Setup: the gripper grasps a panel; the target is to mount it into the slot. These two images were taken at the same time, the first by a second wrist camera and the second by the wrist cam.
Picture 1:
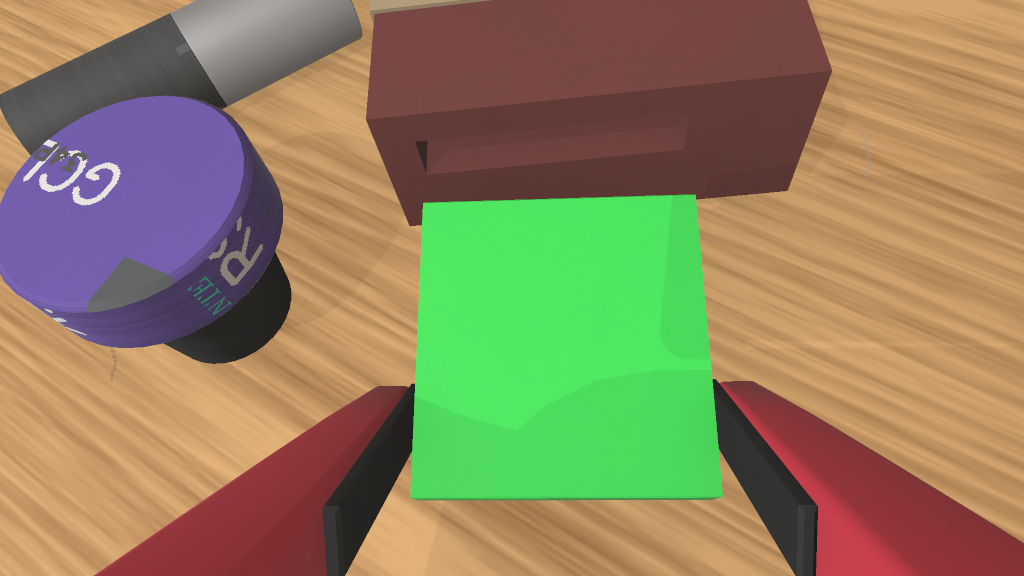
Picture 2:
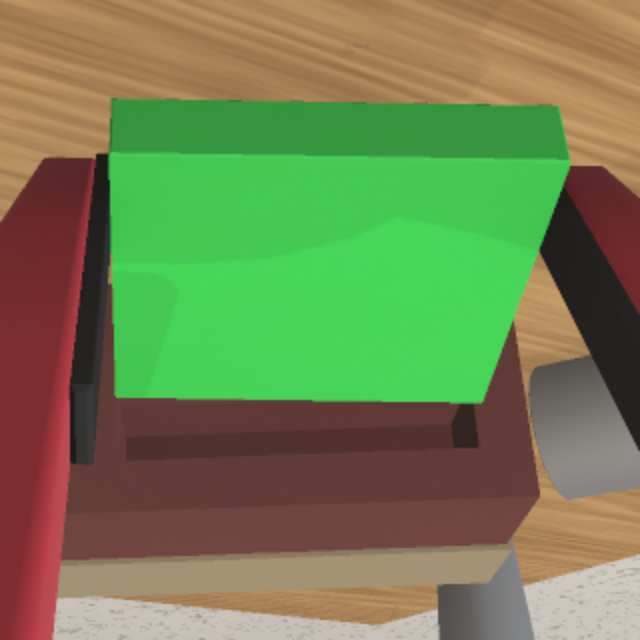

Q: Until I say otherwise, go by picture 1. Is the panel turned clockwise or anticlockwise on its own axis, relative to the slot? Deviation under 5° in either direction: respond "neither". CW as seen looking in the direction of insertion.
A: neither

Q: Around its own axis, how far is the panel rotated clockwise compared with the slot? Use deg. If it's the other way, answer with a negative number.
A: 1.9

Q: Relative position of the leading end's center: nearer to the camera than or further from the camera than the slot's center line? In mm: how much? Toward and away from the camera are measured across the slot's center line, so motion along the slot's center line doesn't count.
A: Further, 2 mm

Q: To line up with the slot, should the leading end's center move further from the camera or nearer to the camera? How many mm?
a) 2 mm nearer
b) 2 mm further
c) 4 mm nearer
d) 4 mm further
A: a

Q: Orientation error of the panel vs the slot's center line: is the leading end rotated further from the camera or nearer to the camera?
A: Nearer

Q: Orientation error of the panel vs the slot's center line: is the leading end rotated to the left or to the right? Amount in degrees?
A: Right, 3.2°

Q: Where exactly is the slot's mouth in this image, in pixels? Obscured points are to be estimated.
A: [551, 145]

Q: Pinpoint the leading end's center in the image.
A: [557, 207]

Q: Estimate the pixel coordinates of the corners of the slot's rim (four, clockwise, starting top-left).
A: [415, 141], [689, 113], [683, 149], [426, 174]

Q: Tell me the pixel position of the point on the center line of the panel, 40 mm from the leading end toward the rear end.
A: [564, 487]

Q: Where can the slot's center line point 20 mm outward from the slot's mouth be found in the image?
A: [561, 256]

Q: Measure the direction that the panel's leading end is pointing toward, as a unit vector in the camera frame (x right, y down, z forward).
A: [0.00, -0.95, 0.32]

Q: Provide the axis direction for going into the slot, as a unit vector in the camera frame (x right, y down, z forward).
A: [-0.04, -0.87, 0.49]

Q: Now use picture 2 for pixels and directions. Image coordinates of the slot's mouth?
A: [295, 420]

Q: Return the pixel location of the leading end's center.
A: [297, 374]

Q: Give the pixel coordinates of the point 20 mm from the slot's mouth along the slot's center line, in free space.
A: [303, 358]

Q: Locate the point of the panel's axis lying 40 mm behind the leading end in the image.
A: [336, 139]

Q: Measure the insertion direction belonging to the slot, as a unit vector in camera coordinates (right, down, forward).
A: [0.04, 0.48, 0.88]

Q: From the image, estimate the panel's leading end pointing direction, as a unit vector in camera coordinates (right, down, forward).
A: [-0.02, 0.63, 0.78]

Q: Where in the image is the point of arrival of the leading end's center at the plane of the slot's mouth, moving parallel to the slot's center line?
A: [293, 405]

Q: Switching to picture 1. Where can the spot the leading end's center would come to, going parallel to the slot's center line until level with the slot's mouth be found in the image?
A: [553, 152]

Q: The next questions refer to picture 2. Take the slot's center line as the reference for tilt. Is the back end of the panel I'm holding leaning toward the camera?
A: No.

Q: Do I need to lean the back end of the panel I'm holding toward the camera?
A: Yes.
